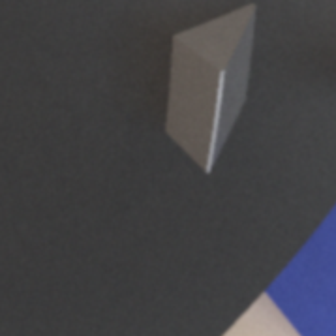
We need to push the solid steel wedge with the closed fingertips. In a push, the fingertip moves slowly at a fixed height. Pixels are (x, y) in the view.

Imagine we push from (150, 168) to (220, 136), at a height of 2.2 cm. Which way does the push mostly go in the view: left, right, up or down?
right

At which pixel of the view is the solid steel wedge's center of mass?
(214, 85)

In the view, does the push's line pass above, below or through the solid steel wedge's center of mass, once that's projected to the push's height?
Below it

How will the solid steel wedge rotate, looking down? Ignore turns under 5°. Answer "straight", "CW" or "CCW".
CCW
